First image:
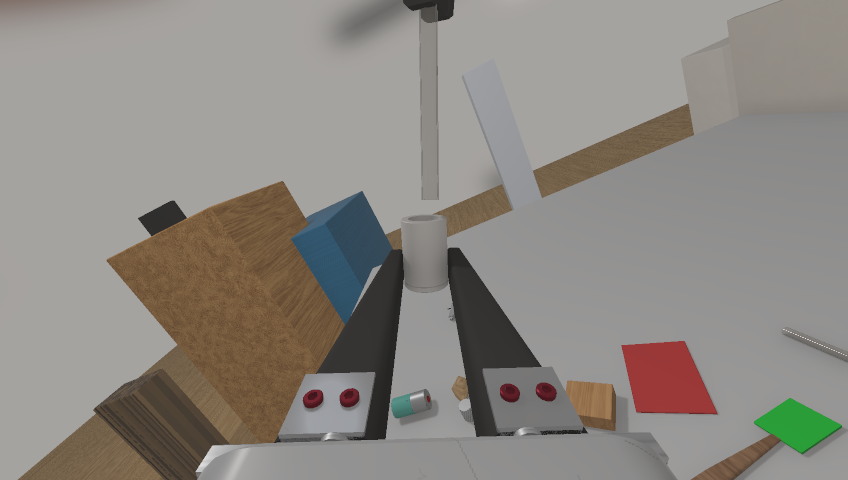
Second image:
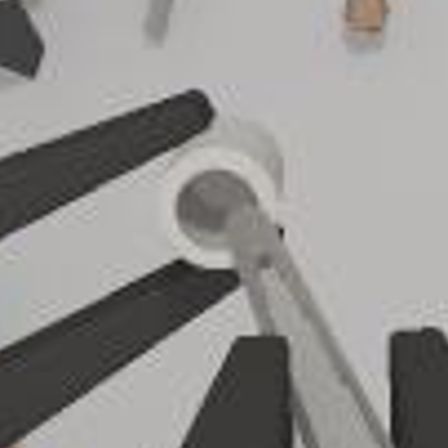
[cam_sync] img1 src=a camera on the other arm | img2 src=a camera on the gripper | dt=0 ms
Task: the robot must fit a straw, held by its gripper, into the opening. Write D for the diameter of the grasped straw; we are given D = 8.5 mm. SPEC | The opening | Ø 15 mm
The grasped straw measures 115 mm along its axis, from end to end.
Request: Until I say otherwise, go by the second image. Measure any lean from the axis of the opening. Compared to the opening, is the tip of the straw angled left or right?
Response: Left.
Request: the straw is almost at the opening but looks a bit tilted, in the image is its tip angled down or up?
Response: its tip is angled down.
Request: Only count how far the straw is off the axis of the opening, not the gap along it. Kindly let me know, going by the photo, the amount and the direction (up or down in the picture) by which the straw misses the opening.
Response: Down, 1 mm
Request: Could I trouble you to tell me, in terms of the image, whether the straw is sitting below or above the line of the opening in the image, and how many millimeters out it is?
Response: Below, 1 mm
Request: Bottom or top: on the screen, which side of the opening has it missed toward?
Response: bottom
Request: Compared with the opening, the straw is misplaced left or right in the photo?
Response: Right
